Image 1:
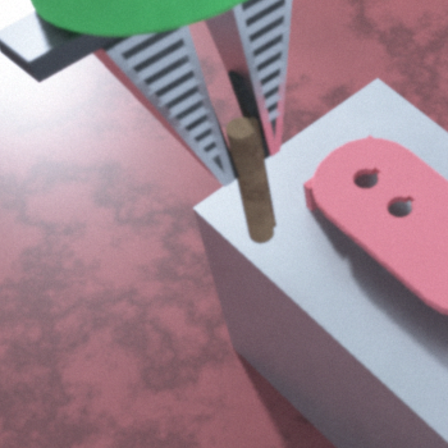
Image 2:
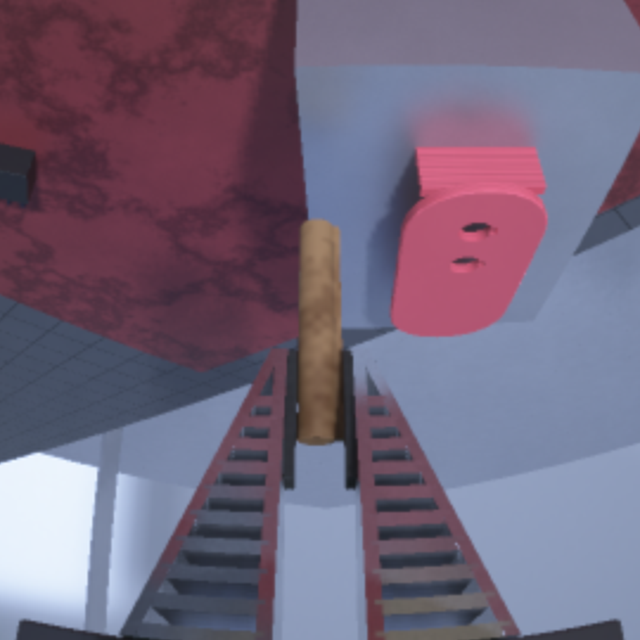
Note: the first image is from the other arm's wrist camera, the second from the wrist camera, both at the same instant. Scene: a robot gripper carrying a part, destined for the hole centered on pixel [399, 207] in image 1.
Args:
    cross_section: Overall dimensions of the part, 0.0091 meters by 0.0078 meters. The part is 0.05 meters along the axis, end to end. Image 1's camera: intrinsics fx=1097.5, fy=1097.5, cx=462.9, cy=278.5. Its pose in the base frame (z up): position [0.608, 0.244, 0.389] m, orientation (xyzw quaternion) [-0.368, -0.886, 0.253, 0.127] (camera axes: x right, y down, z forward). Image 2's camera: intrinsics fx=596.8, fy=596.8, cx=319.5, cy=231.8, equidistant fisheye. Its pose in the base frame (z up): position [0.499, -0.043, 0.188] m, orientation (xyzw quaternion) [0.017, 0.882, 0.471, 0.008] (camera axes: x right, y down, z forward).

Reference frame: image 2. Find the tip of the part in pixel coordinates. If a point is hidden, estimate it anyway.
(317, 228)
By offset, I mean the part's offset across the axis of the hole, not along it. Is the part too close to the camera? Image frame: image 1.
Yes.
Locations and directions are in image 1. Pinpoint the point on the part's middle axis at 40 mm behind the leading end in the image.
(244, 150)
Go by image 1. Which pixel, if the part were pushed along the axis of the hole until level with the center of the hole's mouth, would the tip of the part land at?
(262, 236)
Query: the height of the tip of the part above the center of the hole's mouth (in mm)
2 mm
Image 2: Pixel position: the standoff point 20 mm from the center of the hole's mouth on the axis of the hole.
(474, 333)
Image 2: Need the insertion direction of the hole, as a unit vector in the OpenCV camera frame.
[0.00, -0.83, 0.56]
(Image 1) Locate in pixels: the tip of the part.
(261, 233)
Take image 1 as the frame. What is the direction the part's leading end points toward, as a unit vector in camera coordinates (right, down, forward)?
[-0.04, 0.54, 0.84]
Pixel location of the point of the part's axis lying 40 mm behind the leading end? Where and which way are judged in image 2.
(316, 394)
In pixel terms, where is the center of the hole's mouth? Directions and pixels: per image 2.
(464, 265)
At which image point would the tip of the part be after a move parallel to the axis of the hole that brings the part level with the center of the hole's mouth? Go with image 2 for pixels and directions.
(317, 222)
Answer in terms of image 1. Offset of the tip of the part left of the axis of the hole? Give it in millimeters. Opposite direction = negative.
44
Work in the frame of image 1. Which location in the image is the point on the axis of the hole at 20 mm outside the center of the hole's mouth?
(399, 167)
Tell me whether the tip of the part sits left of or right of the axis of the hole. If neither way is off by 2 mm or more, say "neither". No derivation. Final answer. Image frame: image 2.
Left
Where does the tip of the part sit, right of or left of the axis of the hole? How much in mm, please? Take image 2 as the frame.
Left, 36 mm
